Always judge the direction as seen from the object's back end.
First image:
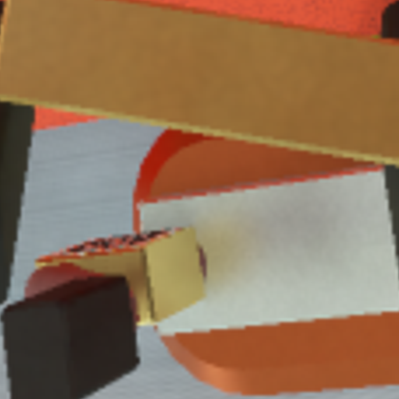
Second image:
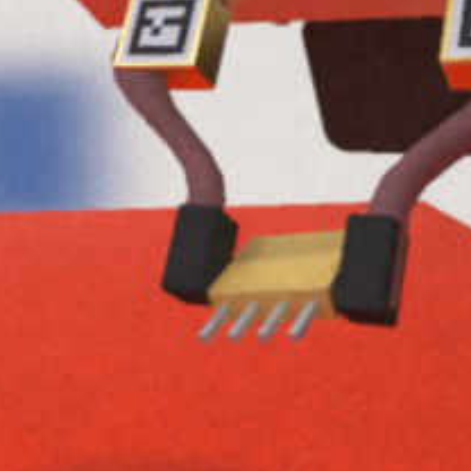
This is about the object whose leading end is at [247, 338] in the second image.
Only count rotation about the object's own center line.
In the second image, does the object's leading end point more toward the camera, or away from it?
toward
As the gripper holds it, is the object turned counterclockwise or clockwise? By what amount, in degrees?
9° clockwise
